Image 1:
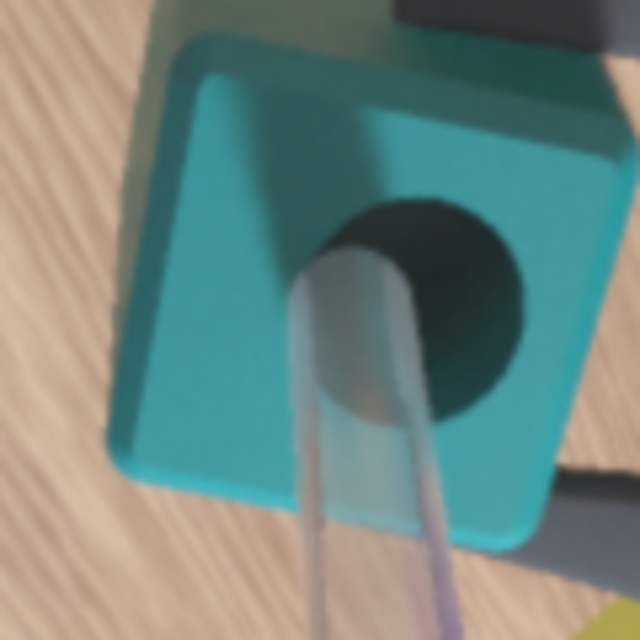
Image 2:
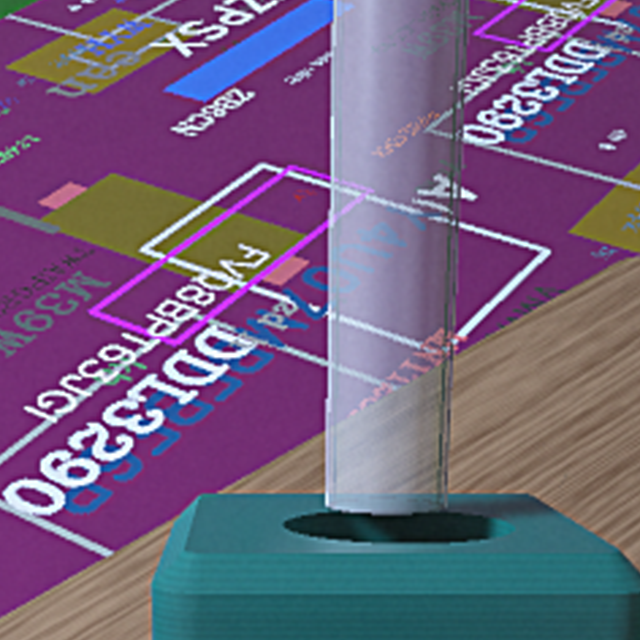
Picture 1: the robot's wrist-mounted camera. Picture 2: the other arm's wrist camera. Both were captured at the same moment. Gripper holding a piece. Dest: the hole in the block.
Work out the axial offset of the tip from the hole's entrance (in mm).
0.9
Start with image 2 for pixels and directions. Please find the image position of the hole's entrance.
[398, 525]
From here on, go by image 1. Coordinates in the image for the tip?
[349, 312]
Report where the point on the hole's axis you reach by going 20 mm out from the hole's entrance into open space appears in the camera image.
[428, 410]
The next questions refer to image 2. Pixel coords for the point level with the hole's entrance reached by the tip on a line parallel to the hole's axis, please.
[385, 516]
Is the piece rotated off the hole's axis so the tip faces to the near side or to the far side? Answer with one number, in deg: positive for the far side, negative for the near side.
0
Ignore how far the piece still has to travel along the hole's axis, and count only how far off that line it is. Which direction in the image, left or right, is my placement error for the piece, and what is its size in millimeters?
Left, 1.0 mm
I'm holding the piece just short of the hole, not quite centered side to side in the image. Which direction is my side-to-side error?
Leftward.
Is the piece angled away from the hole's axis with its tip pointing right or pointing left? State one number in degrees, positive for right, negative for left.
0
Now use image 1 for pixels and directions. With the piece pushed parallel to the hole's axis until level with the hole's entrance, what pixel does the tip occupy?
[348, 309]
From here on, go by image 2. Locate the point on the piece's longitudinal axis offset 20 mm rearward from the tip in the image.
[393, 252]
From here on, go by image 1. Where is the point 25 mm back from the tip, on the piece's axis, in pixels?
[362, 434]
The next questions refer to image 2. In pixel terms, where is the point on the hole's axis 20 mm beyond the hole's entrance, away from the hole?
[407, 262]
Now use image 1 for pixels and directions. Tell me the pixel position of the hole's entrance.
[411, 315]
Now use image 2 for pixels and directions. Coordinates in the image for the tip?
[386, 505]
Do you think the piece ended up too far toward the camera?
No
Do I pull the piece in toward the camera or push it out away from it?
Pull it in toward the camera, 5.1 mm.
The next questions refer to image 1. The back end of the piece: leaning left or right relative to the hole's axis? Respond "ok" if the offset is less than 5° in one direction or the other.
ok
